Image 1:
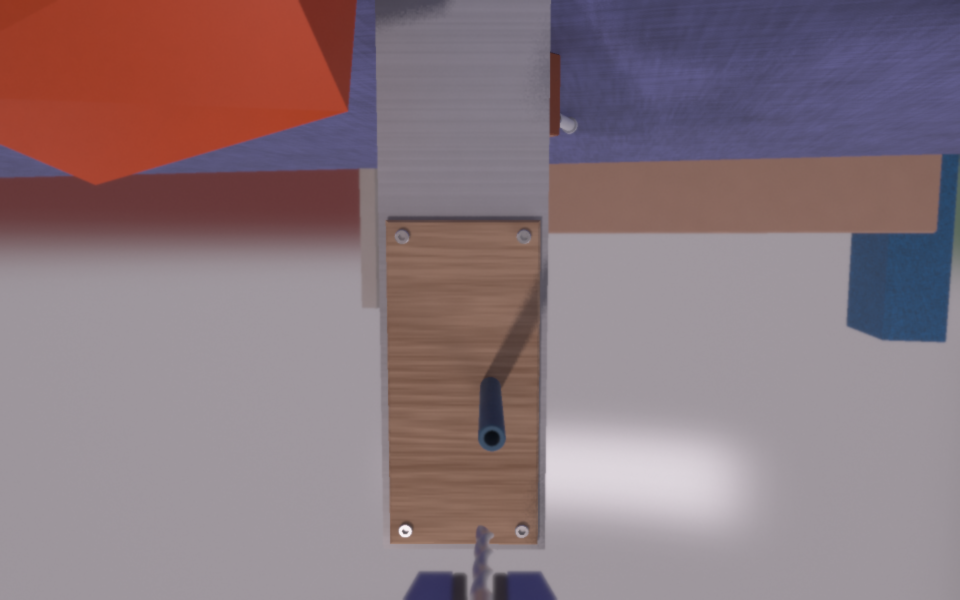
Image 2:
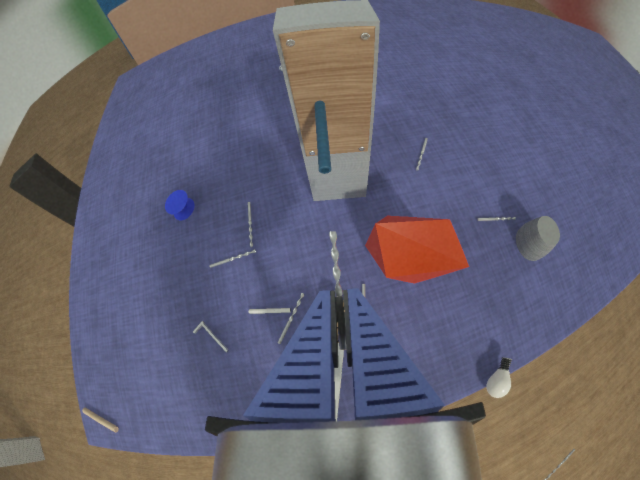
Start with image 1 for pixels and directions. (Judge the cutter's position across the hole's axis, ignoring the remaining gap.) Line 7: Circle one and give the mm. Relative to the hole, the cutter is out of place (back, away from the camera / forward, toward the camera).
Back, away from the camera, 6 mm
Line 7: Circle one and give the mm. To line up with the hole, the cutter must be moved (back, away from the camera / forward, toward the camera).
Forward, toward the camera, 6 mm
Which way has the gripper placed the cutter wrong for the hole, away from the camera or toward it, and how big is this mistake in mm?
Away from the camera, 6 mm.
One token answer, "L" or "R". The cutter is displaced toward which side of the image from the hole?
L
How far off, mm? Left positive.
2 mm
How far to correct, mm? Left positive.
-2 mm
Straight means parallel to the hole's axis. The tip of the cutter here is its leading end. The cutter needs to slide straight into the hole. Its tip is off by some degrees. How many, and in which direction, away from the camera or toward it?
7 degrees, away from the camera.
